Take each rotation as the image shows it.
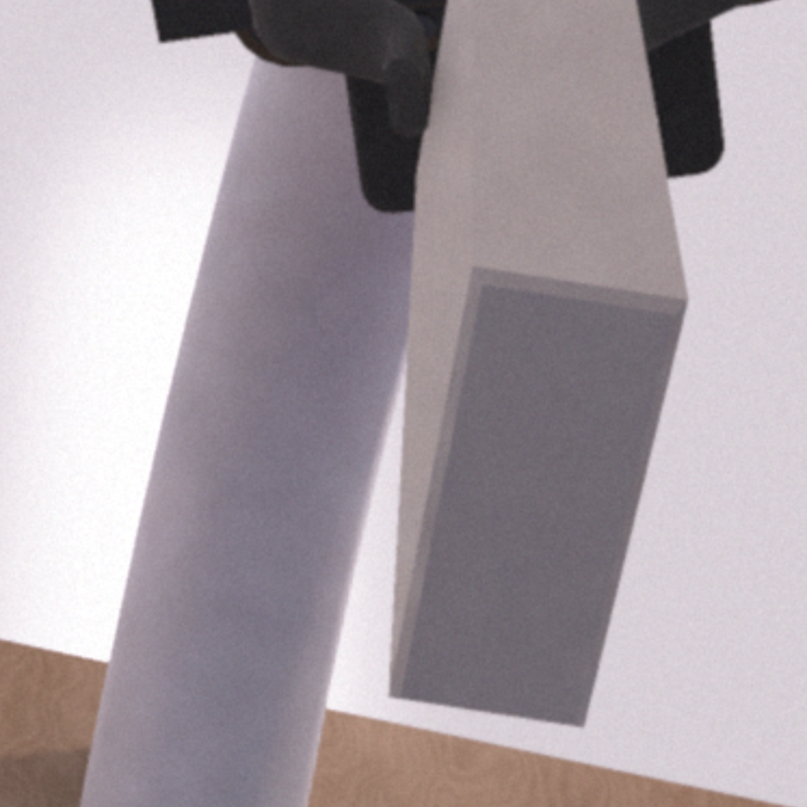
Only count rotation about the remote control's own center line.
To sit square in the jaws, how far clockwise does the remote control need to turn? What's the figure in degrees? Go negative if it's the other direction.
-18
